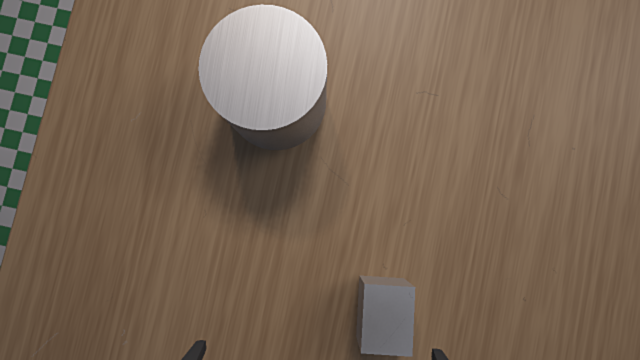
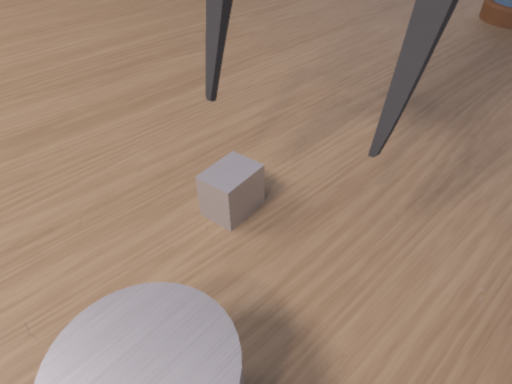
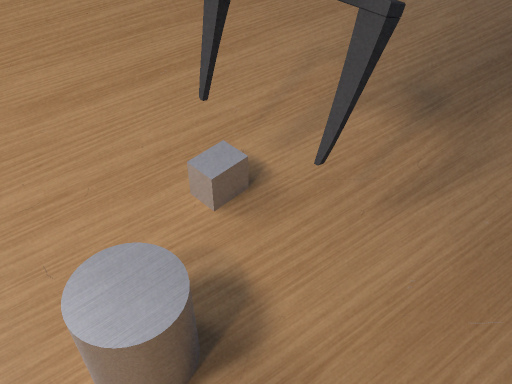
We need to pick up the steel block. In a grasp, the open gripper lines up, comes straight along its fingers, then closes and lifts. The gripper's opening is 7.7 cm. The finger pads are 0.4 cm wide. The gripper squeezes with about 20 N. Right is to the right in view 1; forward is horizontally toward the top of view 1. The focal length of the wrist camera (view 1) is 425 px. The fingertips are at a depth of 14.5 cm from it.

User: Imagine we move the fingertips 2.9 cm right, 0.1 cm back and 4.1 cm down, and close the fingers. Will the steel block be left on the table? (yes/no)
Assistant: no

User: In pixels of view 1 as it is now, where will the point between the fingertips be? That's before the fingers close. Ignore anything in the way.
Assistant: (385, 322)
